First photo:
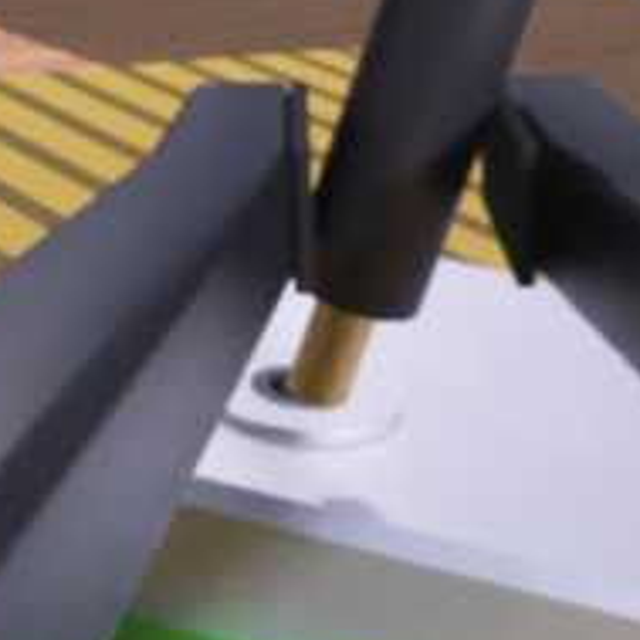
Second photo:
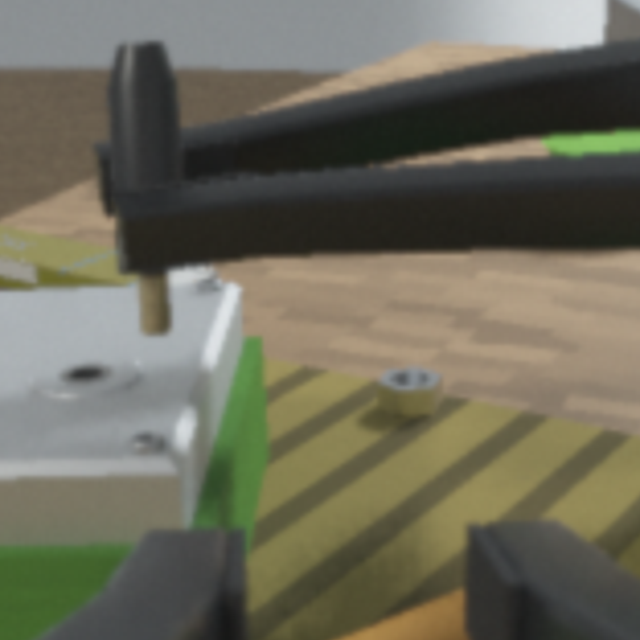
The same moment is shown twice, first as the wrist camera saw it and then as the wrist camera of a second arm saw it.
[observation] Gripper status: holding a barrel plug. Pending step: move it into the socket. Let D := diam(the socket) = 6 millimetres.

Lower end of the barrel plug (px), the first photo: (314, 399)
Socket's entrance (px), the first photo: (299, 386)
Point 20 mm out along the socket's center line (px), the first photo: (326, 185)
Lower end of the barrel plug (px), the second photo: (156, 335)
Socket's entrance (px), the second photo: (85, 373)
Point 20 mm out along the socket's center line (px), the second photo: (73, 259)
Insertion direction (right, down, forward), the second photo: [0.03, 0.89, 0.46]
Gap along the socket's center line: 4.8 mm
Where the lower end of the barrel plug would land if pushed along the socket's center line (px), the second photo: (159, 362)
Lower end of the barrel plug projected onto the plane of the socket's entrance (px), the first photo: (307, 450)
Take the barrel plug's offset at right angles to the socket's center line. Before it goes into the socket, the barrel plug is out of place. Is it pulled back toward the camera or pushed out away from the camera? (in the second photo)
Pushed out
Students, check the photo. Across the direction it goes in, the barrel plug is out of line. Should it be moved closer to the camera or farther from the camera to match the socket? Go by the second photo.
Closer
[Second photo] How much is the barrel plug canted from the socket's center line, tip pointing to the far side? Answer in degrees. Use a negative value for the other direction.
-11
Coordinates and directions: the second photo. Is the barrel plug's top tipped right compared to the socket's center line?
Yes
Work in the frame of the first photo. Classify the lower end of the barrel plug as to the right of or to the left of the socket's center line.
Right
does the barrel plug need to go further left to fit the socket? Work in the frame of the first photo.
yes
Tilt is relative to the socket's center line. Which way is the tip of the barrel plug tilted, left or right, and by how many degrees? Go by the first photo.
Left, 11 degrees
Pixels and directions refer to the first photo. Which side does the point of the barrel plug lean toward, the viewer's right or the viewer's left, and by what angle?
The viewer's left, 11°
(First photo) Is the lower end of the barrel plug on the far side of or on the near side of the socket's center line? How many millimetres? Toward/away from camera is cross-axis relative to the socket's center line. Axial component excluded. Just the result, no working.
12.6 mm to the near side
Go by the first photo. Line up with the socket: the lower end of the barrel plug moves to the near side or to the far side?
Far side
